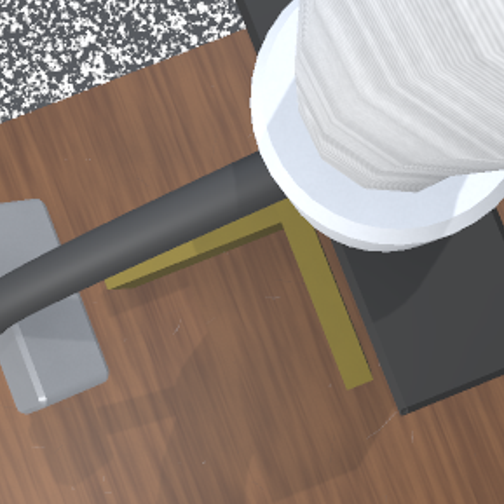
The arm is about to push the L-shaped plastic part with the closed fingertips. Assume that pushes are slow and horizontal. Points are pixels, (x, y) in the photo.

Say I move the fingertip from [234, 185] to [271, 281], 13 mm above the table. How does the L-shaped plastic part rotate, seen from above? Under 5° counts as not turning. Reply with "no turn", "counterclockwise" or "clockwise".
no turn
